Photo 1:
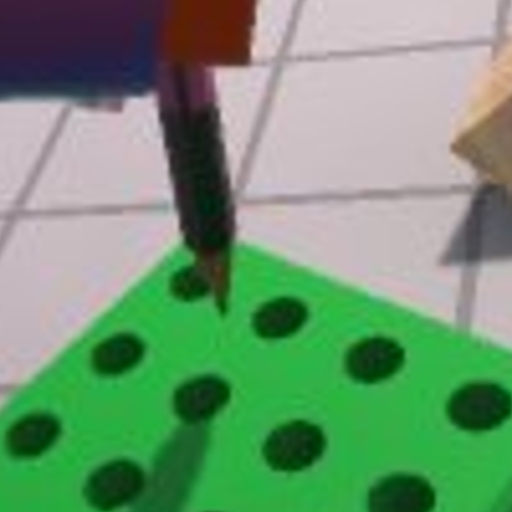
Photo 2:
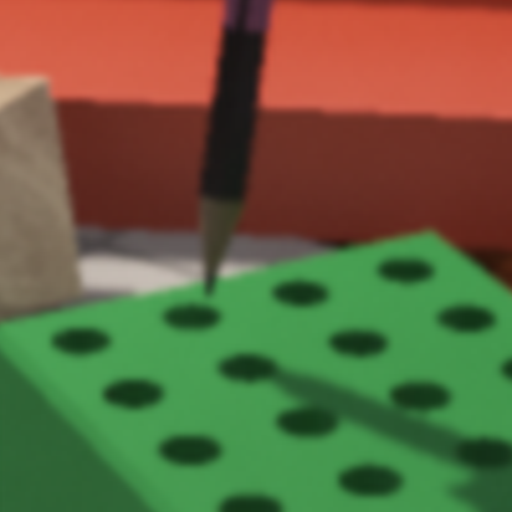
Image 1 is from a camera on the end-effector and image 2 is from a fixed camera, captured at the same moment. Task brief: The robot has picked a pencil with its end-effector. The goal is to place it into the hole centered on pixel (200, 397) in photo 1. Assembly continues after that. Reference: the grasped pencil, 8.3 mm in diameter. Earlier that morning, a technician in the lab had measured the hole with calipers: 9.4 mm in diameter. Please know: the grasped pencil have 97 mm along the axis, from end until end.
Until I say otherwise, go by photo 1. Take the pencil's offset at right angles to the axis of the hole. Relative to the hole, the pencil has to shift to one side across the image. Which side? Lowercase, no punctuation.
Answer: left
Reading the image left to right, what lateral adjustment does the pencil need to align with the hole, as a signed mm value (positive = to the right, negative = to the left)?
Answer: -7.7 mm
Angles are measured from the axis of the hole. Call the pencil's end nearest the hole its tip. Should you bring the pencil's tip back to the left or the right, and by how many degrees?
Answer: The right, 7°
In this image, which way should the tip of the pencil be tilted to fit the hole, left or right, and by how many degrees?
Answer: Right, 7 degrees
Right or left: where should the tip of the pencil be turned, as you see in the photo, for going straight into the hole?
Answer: right
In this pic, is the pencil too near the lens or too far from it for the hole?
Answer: Too far
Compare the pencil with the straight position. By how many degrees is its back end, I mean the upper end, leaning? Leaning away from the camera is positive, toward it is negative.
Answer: -6°
